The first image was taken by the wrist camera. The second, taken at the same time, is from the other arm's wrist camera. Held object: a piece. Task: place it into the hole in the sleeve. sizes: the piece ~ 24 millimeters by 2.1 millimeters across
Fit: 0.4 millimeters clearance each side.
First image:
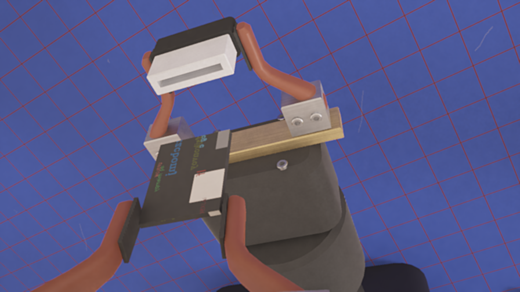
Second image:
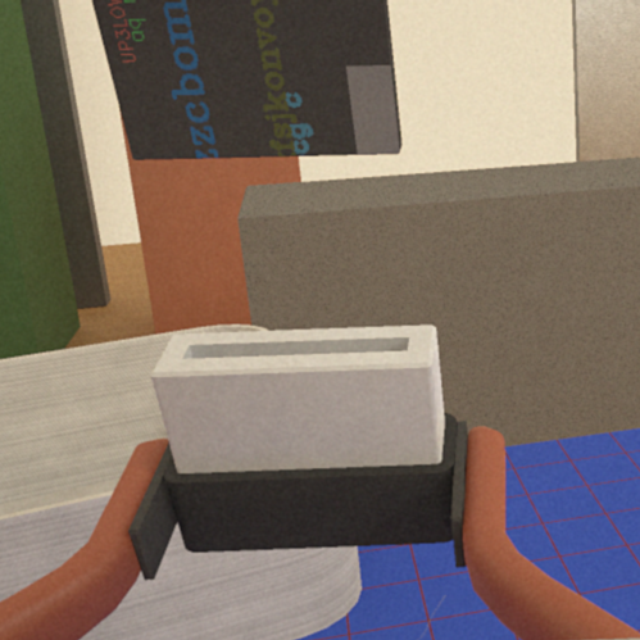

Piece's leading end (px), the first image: [195, 139]
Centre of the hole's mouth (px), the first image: [189, 75]
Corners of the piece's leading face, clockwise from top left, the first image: [160, 144], [229, 128], [232, 133], [163, 148]
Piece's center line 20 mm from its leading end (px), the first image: [185, 186]
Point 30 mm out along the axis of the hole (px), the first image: [174, 131]
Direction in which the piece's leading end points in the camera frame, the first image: [0.04, -0.68, 0.73]
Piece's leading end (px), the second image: [269, 153]
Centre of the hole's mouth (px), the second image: [297, 347]
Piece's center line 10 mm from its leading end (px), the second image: [249, 43]
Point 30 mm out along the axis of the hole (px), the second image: [249, 84]
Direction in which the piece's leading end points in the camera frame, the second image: [0.02, 0.85, 0.53]
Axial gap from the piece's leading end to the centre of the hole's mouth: 26.0 mm
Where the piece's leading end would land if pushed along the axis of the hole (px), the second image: [310, 388]
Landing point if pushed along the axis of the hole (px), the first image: [206, 91]

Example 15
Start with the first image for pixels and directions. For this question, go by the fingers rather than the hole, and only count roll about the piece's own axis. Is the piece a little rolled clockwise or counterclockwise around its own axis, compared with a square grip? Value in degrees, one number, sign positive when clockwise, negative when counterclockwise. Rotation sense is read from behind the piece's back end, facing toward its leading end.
-15

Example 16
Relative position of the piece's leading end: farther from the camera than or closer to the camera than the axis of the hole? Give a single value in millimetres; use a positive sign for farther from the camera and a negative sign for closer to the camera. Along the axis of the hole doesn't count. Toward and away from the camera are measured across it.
4.8

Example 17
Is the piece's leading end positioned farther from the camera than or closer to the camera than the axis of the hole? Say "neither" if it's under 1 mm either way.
Farther

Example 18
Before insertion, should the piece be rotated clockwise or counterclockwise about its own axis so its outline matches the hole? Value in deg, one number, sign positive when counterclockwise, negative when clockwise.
2

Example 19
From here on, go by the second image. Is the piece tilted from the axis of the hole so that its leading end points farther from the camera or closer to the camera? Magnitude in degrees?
0 degrees
